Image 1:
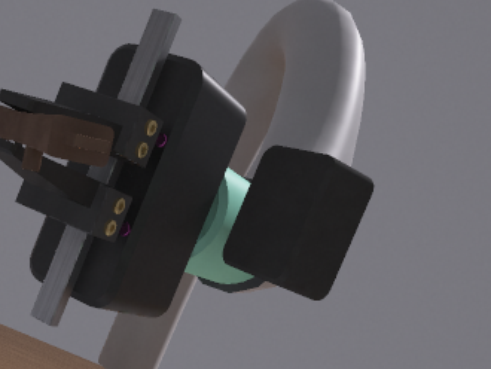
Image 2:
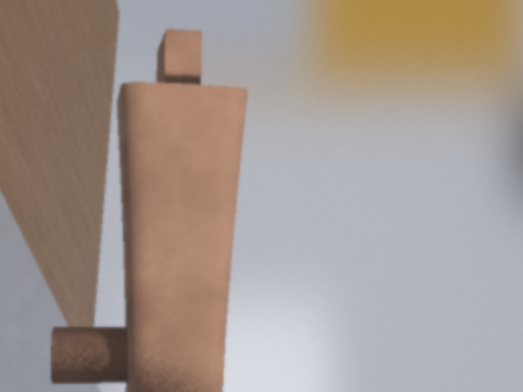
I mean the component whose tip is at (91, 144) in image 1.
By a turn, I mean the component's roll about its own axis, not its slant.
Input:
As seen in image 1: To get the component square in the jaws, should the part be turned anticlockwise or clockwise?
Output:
clockwise
